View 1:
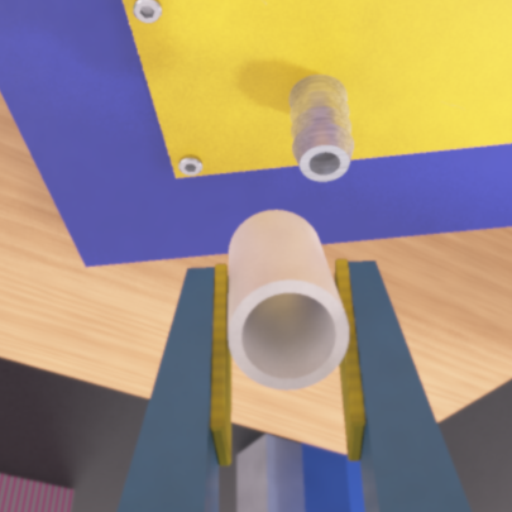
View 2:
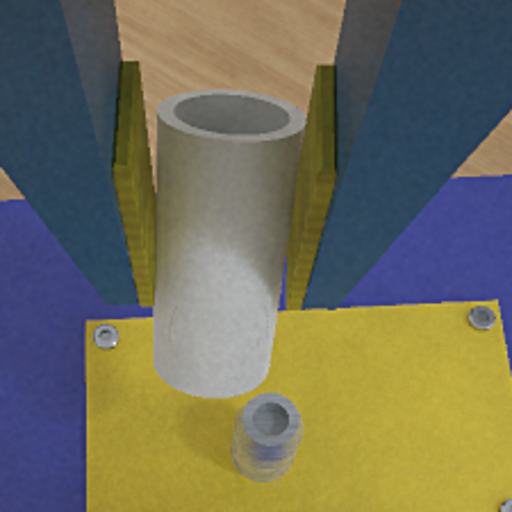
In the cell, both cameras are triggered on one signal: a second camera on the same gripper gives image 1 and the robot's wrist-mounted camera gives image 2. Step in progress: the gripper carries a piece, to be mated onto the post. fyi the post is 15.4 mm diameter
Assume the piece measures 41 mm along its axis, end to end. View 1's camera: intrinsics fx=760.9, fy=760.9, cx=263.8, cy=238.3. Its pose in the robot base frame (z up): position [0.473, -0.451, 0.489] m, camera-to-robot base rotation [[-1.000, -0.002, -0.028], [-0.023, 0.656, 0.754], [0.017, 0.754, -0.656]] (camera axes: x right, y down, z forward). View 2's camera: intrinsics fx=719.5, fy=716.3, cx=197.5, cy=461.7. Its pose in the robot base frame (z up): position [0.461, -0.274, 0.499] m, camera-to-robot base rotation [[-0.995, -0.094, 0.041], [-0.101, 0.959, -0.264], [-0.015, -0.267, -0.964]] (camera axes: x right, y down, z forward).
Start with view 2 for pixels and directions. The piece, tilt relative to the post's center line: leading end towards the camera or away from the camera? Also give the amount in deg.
31 degrees towards
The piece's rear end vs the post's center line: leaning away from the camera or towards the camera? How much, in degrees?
31 degrees away
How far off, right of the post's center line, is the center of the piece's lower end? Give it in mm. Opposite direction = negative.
-12.8
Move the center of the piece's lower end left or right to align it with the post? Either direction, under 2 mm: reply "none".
Right
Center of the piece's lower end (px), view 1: (275, 254)
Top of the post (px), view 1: (324, 163)
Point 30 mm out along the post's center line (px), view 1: (334, 259)
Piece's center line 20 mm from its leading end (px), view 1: (280, 288)
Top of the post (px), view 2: (270, 419)
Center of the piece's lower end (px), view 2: (211, 362)
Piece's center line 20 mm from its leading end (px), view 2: (219, 258)
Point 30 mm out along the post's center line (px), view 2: (285, 362)
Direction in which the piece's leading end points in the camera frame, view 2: [-0.05, 0.72, 0.69]
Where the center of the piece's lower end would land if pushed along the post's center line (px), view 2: (210, 415)
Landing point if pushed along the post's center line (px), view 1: (271, 164)
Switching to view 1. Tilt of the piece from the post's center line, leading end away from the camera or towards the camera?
Away
